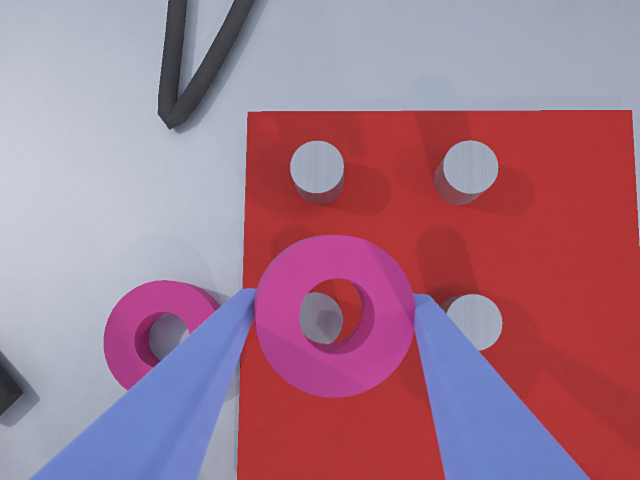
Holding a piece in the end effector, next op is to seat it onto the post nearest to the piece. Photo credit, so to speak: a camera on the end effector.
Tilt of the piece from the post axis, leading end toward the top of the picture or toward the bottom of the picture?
up
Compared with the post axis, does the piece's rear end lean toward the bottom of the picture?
yes
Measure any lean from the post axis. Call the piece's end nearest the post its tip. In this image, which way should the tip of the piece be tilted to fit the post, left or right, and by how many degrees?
Right, 11 degrees
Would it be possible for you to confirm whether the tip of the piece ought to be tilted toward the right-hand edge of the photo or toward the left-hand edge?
It ought to be tilted toward the right-hand edge.
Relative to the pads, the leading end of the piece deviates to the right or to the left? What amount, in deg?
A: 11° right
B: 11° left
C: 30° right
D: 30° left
B
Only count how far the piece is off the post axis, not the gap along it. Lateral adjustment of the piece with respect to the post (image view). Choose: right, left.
Left
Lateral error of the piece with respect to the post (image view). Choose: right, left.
Right
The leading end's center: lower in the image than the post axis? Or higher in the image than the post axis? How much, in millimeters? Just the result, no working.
3.5 mm higher
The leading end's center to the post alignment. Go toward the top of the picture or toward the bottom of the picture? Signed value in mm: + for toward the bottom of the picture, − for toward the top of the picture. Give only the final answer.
3.5
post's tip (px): (314, 320)
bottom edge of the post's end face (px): (314, 348)
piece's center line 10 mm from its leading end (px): (334, 314)
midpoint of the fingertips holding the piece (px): (334, 297)
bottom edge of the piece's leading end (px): (326, 382)
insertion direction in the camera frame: [0.04, 0.12, 0.99]
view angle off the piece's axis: 12°
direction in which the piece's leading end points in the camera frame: [-0.15, -0.01, 0.99]
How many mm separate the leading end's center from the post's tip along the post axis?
Can't tell exactly from nearly end-on: roughly 14 to 33 mm. A look from the side would settle it.
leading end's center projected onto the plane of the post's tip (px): (330, 309)
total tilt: 13°
